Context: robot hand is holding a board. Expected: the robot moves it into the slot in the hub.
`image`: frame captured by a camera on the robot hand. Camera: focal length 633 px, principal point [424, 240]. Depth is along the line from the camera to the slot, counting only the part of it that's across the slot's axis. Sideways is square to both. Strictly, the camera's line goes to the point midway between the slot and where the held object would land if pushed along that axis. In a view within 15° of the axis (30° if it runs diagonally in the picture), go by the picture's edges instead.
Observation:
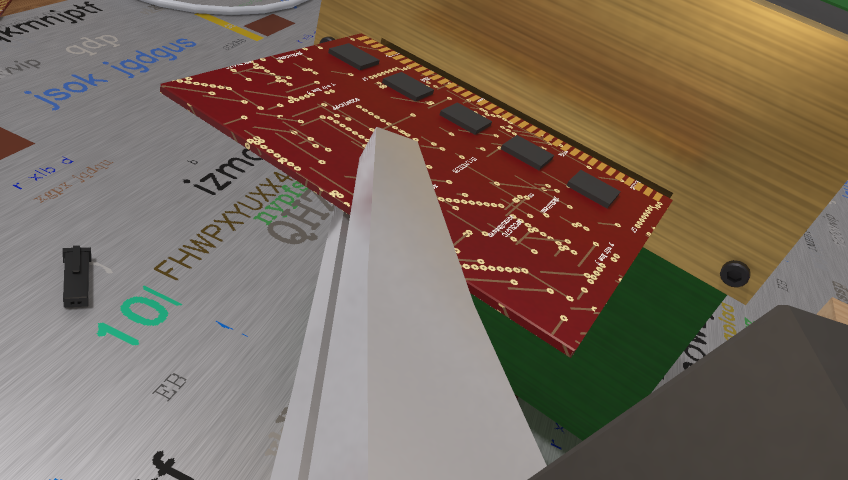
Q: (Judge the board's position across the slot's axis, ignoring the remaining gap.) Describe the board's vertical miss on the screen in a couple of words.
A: Too far up
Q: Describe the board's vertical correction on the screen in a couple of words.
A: Move it down
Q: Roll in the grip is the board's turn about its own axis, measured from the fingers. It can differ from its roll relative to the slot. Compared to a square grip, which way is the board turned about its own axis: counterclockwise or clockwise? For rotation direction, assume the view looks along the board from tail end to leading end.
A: Counterclockwise
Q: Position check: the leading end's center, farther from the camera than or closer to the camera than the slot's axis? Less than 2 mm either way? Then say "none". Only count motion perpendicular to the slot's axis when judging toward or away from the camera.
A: Closer
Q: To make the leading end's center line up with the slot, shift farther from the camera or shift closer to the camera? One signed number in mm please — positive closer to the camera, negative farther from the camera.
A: -4
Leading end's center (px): [503, 112]
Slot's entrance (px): [514, 113]
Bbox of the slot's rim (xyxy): [383, 39, 668, 199]
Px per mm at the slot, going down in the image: 4.4
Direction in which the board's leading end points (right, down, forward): [0.52, -0.40, 0.75]
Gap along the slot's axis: 11 mm
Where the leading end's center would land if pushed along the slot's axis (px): [524, 100]
